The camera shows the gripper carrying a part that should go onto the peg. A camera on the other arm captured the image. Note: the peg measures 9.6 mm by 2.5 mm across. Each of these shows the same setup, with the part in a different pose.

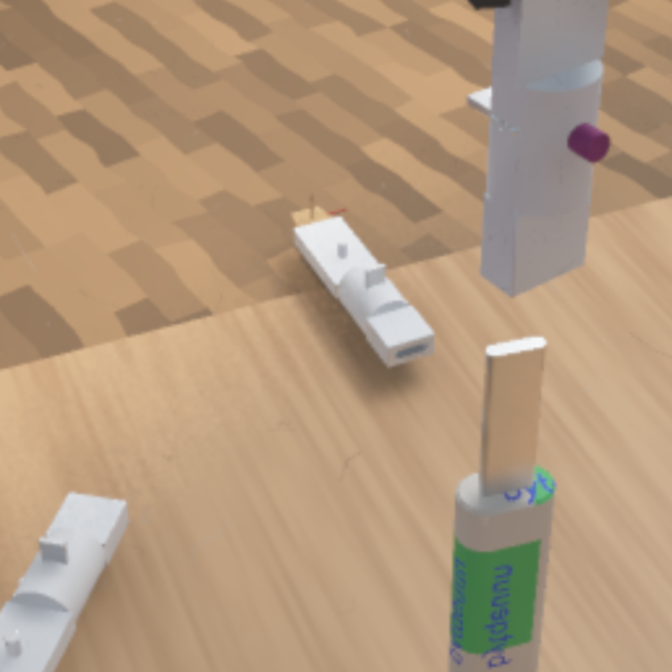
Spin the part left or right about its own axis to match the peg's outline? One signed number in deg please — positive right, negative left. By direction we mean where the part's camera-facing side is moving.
-20
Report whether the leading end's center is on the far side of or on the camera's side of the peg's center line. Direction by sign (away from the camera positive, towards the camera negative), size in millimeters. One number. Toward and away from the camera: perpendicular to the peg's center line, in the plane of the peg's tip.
+0.6
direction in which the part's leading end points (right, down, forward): [-0.03, 0.83, 0.55]

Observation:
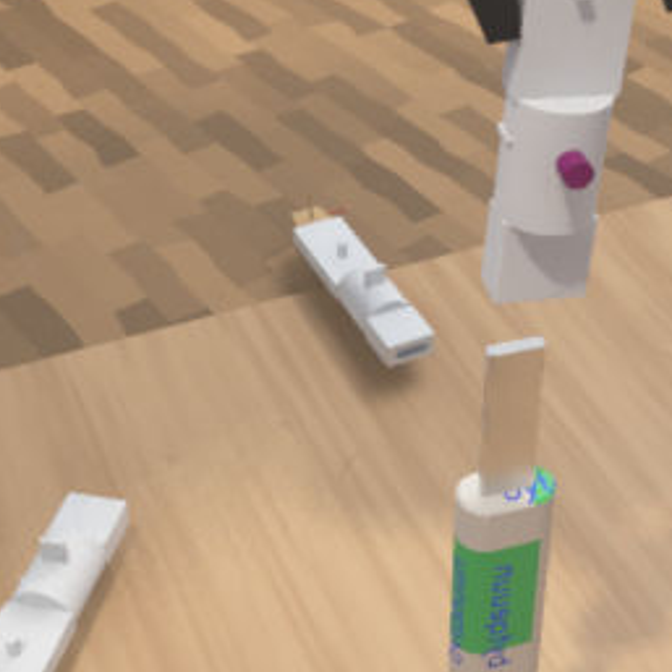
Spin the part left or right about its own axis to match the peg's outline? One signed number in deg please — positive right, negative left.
+3
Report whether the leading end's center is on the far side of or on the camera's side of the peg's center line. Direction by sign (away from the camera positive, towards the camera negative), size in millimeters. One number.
+4.2
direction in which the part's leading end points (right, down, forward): [-0.09, 0.84, 0.53]

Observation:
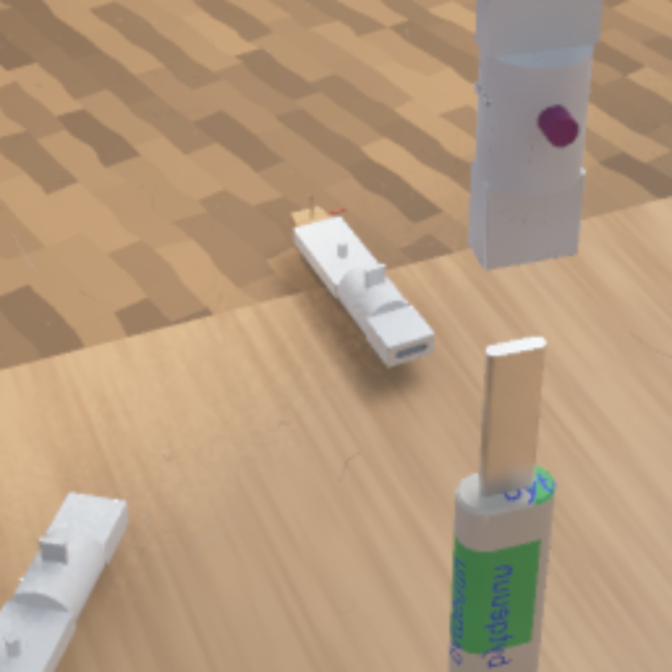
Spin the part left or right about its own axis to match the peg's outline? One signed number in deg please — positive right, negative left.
0
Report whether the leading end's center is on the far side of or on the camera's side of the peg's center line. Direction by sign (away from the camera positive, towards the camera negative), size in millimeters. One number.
0.0
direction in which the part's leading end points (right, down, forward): [-0.03, 0.82, 0.57]

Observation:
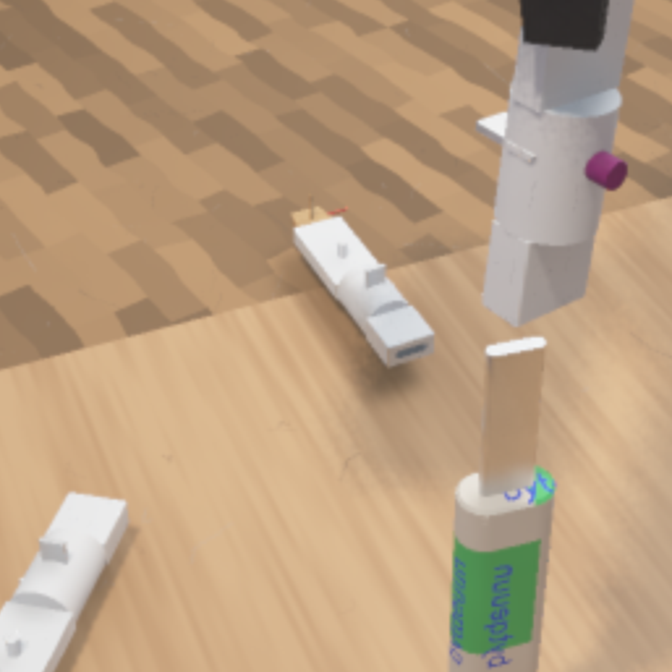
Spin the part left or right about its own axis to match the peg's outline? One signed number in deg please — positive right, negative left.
-24
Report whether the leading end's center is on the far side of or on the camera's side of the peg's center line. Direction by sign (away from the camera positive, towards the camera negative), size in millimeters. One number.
-4.1
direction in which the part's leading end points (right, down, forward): [-0.10, 0.85, 0.51]

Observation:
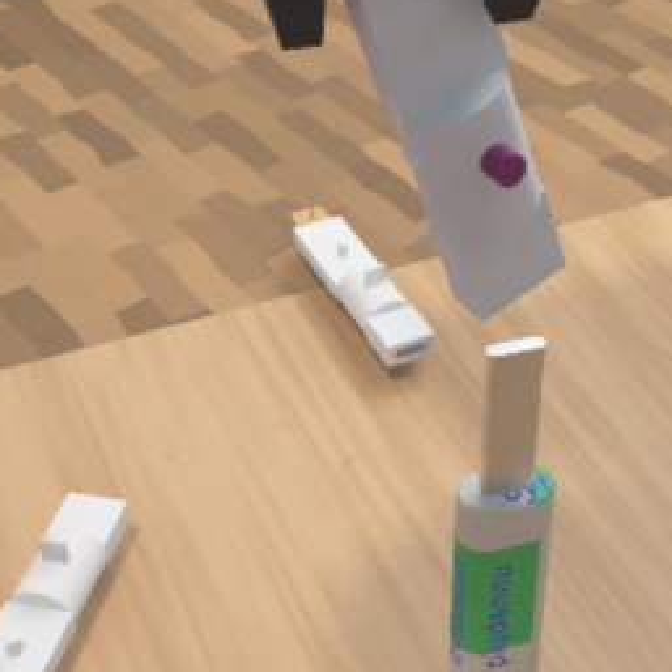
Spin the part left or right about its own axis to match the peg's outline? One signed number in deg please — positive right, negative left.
-14
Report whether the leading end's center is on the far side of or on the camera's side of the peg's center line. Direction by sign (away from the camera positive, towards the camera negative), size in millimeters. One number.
-13.1
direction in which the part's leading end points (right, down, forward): [0.25, 0.73, 0.64]

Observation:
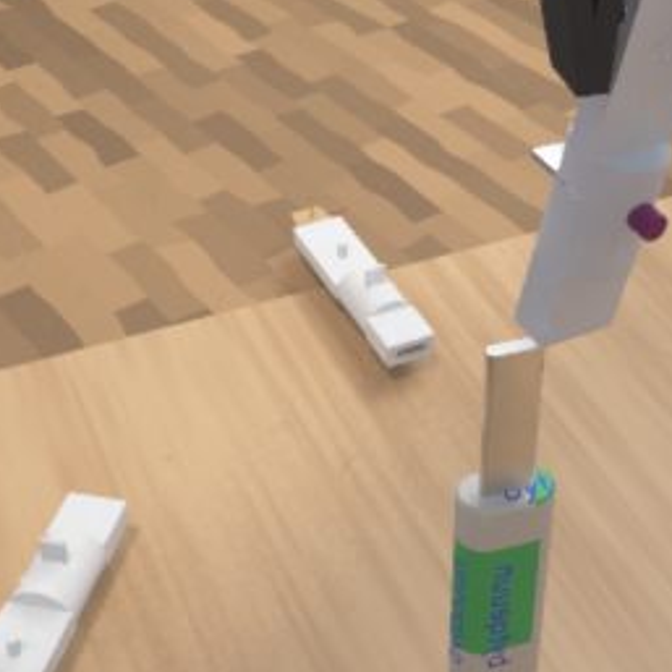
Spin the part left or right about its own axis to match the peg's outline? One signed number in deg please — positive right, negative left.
-17
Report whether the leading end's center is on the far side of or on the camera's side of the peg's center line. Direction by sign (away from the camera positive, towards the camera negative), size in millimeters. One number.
+3.0
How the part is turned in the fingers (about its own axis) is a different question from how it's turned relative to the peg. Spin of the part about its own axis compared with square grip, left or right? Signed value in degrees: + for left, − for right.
-17
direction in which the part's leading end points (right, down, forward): [-0.20, 0.79, 0.58]
